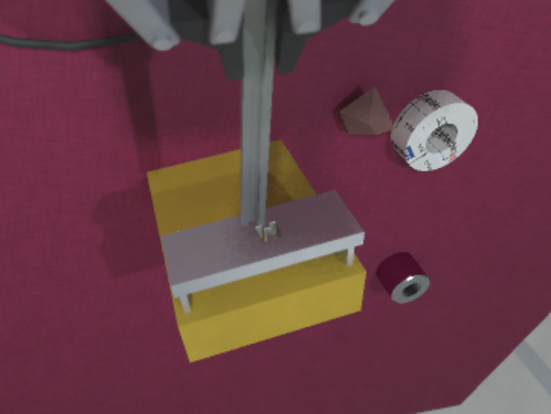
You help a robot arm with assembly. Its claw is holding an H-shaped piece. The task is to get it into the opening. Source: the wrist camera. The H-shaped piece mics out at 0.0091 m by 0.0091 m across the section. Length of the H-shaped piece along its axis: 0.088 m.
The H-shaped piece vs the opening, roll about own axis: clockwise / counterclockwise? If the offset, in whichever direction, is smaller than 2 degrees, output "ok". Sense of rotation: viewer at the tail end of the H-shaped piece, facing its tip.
Clockwise
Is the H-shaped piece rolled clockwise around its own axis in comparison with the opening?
Yes
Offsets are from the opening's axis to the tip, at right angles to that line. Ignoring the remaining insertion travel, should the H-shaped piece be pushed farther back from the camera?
Yes.
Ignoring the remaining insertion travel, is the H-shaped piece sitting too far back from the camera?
No.
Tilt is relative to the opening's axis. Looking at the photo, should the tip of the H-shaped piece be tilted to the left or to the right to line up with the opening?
To the right.
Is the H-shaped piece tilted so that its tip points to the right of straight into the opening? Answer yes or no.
no
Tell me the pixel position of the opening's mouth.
(269, 231)
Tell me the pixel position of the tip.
(251, 217)
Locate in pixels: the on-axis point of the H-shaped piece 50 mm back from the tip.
(255, 109)
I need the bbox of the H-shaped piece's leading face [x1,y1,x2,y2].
[240, 209, 264, 226]
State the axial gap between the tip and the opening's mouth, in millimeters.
17.6 mm
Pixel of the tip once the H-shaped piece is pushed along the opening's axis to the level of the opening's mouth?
(255, 246)
